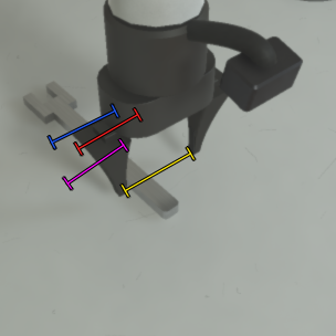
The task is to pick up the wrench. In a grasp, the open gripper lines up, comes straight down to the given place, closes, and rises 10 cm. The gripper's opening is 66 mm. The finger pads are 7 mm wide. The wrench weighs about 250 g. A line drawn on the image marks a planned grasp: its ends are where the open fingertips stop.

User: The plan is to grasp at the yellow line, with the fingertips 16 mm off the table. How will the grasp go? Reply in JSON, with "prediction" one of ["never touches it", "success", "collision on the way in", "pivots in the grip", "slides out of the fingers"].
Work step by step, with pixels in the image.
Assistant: Open fingertips: (125, 190) and (190, 153)
Way in: clear.
Between the pads: nothing. They close 7 mm short of it.
Answer: {"prediction": "never touches it"}
